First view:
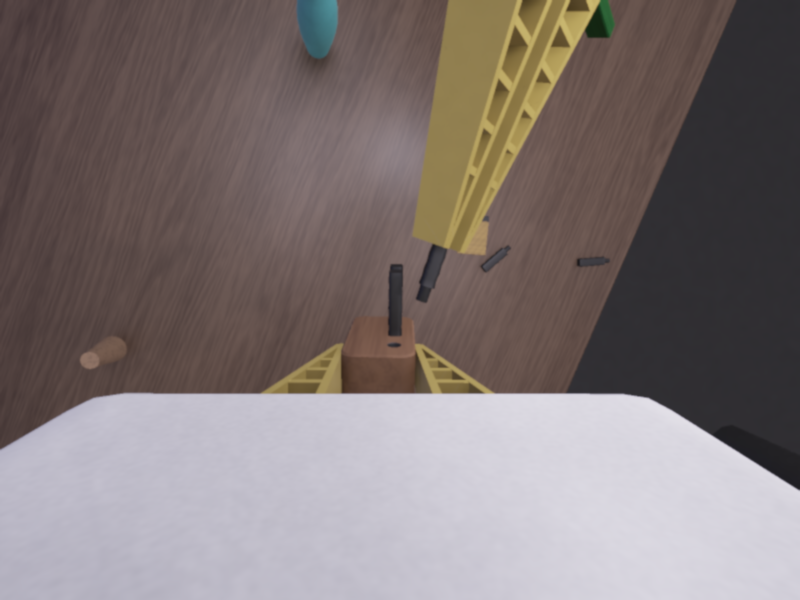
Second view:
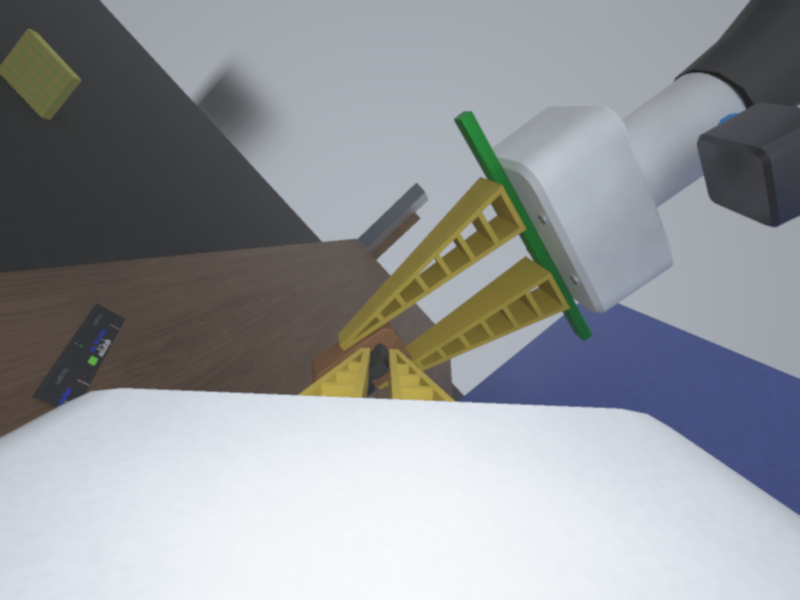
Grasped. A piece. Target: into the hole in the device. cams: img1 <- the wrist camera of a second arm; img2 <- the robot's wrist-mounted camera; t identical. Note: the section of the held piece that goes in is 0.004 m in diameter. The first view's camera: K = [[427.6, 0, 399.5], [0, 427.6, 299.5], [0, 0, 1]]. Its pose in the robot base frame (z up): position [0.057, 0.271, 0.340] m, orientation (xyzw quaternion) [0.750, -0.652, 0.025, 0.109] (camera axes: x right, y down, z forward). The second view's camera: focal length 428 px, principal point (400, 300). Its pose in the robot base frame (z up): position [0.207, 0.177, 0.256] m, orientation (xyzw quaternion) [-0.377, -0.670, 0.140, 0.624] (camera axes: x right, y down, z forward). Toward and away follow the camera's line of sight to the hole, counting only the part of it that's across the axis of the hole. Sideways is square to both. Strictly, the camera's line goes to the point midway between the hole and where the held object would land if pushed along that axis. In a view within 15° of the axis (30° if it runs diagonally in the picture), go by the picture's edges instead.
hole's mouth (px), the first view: (394, 344)
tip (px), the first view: (421, 300)
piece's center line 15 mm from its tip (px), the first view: (436, 257)
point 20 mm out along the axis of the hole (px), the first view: (395, 288)
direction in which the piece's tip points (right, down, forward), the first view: [-0.31, 0.93, 0.17]
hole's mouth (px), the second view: (379, 348)
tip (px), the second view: (379, 349)
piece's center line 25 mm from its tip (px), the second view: (378, 367)
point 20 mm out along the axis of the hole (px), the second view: (389, 369)
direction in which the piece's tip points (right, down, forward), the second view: [-0.03, -0.15, 0.99]
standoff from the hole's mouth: 16 mm
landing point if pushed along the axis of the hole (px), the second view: (372, 333)
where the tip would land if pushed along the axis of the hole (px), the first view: (419, 347)

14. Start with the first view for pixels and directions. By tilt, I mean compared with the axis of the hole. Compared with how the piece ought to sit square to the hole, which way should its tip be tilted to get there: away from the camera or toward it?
Away from the camera

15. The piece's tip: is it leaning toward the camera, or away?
toward

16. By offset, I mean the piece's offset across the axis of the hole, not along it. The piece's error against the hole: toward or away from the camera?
Toward

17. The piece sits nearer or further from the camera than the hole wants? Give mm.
Nearer, 2 mm.
